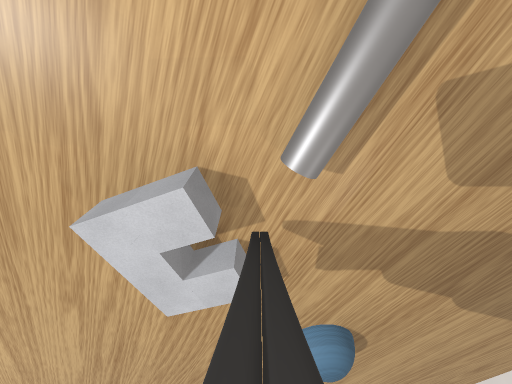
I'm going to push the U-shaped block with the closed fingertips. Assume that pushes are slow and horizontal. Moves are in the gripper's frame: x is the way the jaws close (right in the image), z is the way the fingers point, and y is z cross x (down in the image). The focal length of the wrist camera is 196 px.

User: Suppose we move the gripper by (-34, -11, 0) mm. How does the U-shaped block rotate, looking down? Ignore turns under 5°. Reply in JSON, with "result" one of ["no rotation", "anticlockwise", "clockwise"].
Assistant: {"result": "anticlockwise"}
